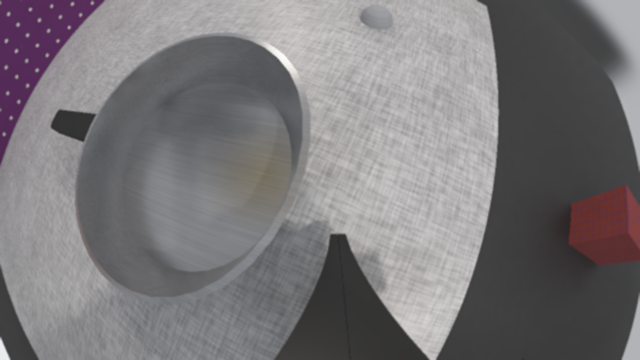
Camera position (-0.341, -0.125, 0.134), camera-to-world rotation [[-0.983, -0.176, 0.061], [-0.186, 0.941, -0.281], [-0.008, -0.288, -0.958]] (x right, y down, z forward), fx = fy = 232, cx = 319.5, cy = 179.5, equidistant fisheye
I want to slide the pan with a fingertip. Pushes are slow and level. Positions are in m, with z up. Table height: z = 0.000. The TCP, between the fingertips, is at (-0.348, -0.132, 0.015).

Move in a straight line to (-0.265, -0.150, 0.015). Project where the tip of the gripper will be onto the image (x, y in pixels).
(202, 174)

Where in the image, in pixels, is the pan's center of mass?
(174, 157)

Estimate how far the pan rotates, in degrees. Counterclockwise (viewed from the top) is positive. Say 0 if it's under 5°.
0
